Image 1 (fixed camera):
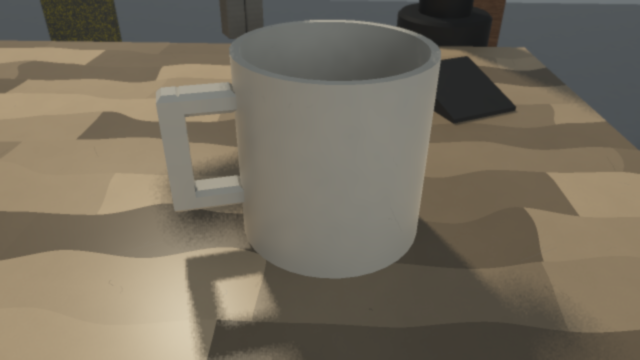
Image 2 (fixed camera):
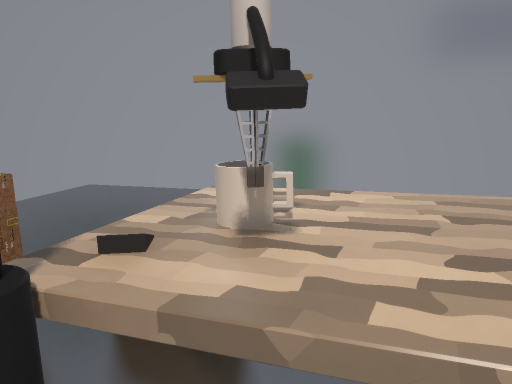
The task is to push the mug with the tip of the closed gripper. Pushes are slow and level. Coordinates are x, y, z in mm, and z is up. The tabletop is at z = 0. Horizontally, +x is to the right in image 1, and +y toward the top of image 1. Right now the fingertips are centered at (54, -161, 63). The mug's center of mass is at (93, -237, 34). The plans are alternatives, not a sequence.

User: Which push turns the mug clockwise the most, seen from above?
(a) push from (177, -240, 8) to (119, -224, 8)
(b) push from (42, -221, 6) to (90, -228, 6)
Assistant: (b)

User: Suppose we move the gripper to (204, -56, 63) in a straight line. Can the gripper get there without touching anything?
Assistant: Yes.

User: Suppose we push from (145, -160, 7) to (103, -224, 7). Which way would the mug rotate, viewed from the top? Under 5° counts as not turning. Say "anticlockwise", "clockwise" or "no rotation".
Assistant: no rotation

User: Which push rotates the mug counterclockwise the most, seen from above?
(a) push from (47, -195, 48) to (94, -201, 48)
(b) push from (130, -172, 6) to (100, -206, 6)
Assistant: (b)

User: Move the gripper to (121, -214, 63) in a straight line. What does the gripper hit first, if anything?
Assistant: The mug

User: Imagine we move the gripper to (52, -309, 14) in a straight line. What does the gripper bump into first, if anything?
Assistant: The mug

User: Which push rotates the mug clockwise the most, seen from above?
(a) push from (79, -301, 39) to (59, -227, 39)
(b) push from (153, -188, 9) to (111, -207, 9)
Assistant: (a)

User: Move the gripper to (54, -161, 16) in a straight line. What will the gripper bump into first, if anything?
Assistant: Nothing
